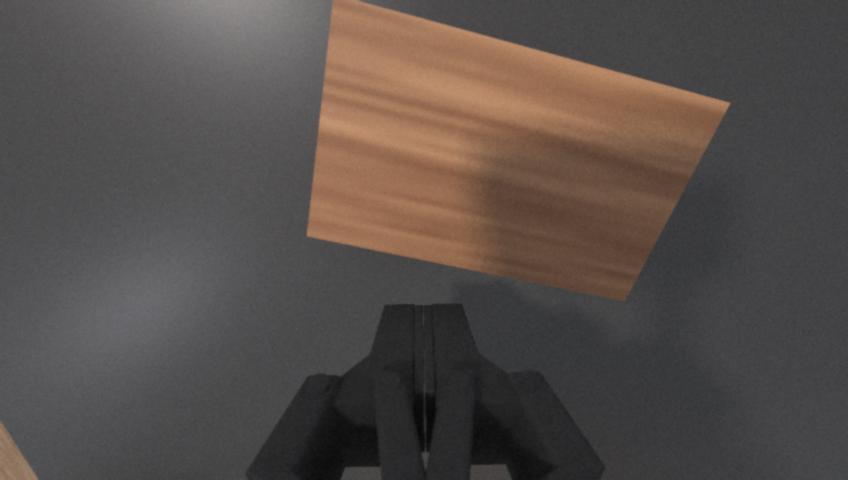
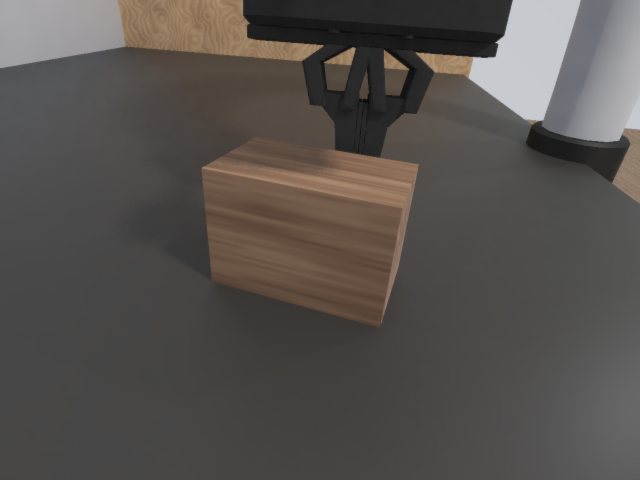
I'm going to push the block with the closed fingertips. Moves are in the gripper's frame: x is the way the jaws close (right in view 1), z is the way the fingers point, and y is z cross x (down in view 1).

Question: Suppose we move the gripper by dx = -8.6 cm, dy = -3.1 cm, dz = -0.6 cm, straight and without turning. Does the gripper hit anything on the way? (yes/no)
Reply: no
